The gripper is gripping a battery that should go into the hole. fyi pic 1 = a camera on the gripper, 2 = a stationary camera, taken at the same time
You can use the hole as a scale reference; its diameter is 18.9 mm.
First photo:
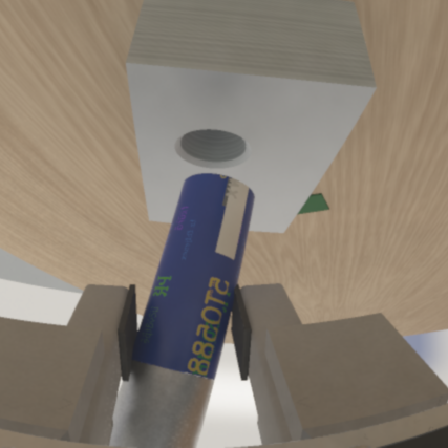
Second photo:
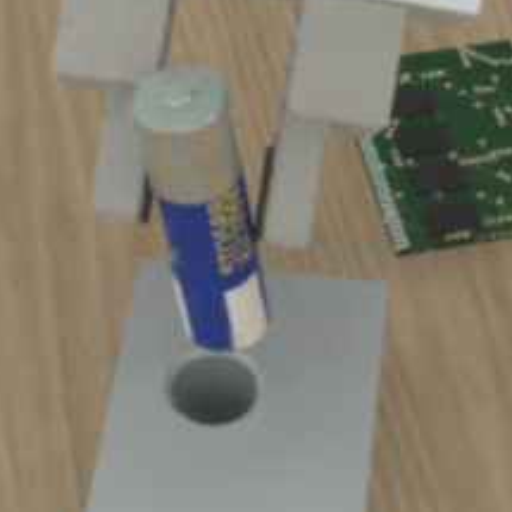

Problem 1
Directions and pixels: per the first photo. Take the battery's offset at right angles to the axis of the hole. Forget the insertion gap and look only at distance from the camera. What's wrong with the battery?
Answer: Too close to the camera.
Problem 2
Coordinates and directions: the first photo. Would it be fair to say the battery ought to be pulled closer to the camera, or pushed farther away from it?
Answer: pushed
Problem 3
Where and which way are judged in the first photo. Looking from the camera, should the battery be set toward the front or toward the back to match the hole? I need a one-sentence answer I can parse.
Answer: It should be set toward the back.
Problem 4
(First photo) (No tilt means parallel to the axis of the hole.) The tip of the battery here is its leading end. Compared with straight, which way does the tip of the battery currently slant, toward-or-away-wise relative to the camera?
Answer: Away from the camera
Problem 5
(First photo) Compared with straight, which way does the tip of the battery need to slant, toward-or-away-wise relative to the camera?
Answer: Toward the camera
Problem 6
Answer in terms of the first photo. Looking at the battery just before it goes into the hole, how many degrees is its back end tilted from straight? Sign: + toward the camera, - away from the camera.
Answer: +3°
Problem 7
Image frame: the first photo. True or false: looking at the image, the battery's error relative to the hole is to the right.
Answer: True
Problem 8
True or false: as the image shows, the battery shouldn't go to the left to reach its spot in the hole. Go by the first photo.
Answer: False
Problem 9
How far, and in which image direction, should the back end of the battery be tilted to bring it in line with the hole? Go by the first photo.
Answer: 8° to the right
